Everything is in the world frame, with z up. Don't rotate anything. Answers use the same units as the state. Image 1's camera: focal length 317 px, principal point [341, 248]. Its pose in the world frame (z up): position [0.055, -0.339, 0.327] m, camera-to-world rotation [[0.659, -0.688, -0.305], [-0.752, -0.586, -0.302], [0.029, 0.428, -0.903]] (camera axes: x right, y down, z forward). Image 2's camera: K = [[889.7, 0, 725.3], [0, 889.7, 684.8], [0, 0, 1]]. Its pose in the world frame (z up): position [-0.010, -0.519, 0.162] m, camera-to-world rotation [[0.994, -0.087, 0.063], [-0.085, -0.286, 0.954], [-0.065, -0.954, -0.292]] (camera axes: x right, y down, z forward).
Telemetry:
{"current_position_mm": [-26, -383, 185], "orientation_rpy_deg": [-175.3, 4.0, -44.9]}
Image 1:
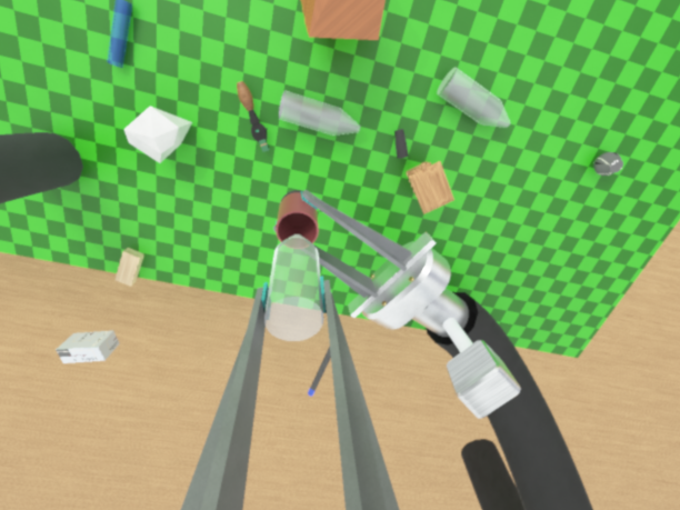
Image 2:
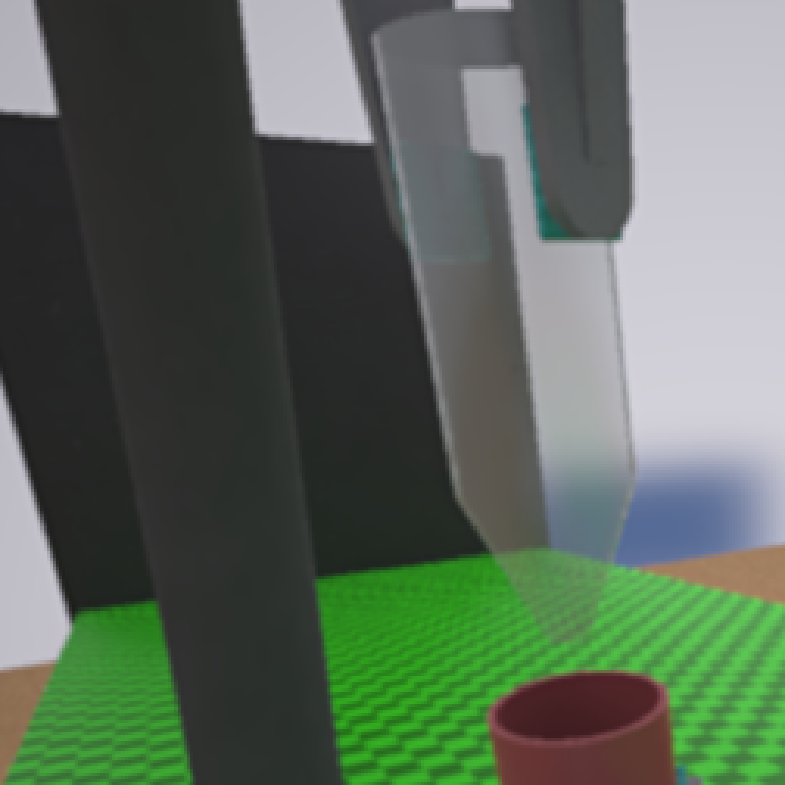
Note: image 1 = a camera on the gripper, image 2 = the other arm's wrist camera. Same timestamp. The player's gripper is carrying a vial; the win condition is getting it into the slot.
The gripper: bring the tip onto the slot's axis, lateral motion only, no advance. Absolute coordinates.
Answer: [-26, -383, 185]
